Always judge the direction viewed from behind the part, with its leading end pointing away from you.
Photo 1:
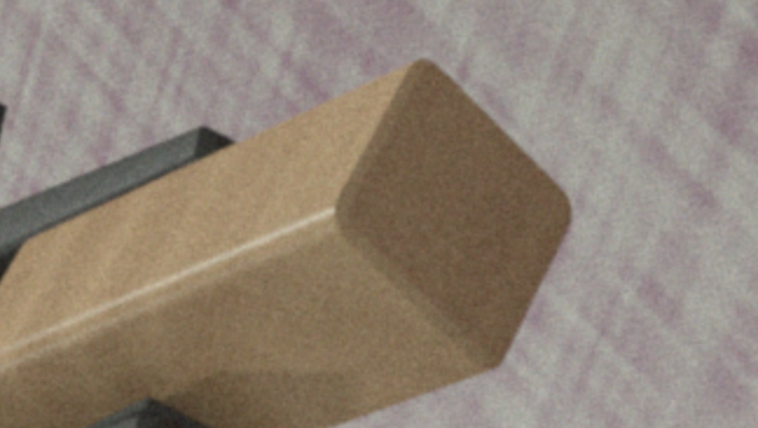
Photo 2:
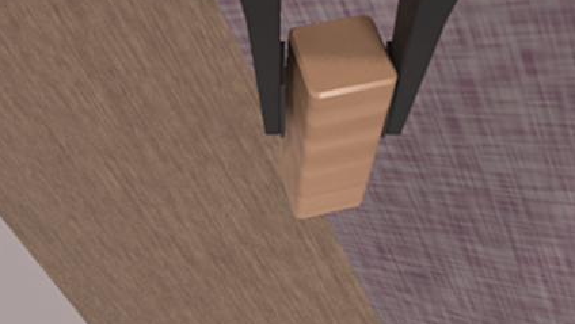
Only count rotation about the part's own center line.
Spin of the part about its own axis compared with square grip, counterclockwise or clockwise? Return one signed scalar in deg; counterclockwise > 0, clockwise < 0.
15.6
